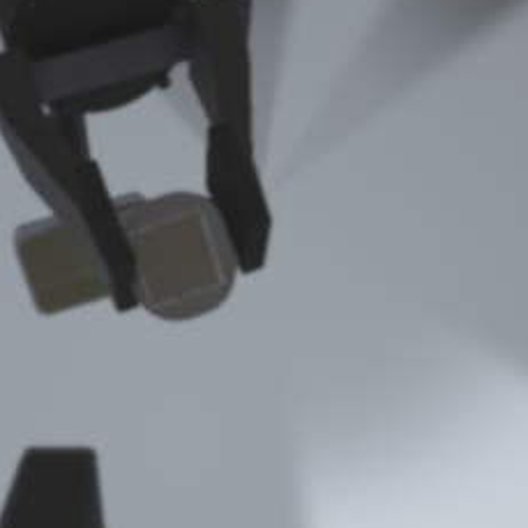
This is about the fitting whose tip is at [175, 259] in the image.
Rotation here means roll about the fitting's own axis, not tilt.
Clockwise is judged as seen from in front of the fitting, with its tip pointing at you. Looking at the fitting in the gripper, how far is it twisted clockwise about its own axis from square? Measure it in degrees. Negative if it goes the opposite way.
-2

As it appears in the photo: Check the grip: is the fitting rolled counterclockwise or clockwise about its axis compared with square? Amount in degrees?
counterclockwise, 2°

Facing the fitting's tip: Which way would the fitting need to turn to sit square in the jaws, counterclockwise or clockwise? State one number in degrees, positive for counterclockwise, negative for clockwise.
-2

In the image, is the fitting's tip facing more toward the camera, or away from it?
toward
